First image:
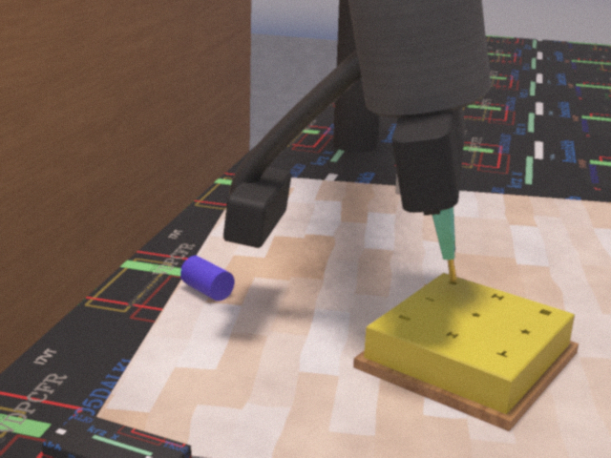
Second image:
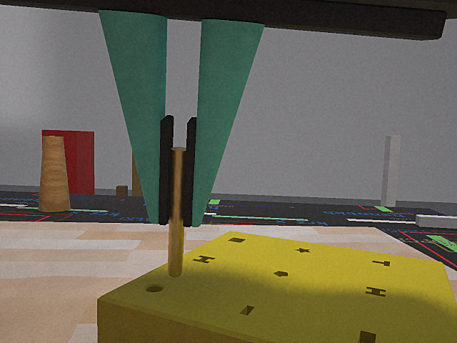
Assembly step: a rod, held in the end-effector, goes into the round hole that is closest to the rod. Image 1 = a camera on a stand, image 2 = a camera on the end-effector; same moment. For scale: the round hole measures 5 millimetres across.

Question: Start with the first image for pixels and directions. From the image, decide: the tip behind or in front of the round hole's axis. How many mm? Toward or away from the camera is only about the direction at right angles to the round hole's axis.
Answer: in front, 5.9 mm

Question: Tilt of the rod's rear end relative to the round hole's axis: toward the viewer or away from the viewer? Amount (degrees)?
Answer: toward, 3 deg

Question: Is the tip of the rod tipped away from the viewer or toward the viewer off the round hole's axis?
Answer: away

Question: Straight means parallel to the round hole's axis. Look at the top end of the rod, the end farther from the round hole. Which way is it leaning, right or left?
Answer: Left
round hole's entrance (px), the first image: [452, 282]
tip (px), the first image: [453, 281]
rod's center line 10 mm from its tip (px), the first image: [451, 266]
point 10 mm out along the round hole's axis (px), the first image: [454, 268]
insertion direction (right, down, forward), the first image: [-0.04, 0.92, 0.38]
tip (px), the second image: [174, 276]
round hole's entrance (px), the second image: [154, 287]
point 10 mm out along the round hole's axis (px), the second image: [154, 255]
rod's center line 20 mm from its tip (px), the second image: [177, 214]
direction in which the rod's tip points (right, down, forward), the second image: [-0.08, 0.94, 0.32]
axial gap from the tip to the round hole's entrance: 3.7 mm
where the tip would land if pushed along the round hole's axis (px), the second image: [174, 288]
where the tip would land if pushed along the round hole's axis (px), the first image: [452, 286]
